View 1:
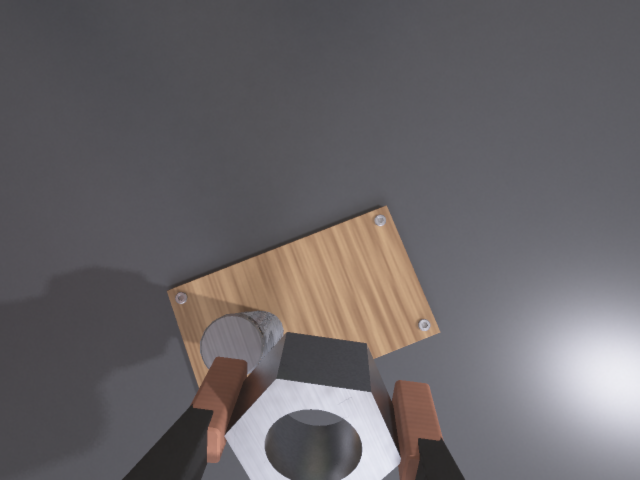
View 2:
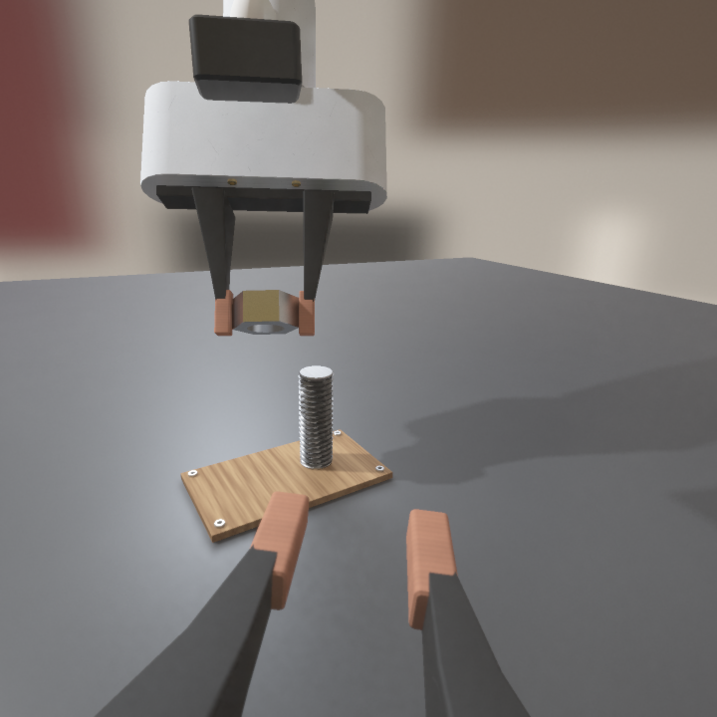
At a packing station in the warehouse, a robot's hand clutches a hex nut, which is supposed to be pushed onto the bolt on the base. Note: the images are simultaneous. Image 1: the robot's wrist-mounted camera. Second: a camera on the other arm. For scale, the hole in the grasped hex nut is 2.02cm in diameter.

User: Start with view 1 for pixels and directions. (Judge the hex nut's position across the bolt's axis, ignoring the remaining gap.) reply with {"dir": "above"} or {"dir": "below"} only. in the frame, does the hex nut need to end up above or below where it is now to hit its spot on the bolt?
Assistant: {"dir": "above"}

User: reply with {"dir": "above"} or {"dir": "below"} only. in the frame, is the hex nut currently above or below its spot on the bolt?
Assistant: {"dir": "below"}

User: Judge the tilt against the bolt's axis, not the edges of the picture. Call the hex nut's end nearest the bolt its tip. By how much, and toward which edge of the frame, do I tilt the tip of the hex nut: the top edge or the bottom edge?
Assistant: 28° toward the bottom edge

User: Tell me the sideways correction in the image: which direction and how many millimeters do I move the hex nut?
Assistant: Left, 27 mm

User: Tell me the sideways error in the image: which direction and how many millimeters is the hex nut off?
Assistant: Right, 27 mm

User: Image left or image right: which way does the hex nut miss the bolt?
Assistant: Image right

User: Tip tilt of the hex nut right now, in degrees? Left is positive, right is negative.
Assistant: -2°

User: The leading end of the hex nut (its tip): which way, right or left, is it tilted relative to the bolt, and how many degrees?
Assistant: Right, 2°

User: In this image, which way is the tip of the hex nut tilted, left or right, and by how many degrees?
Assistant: Right, 2 degrees
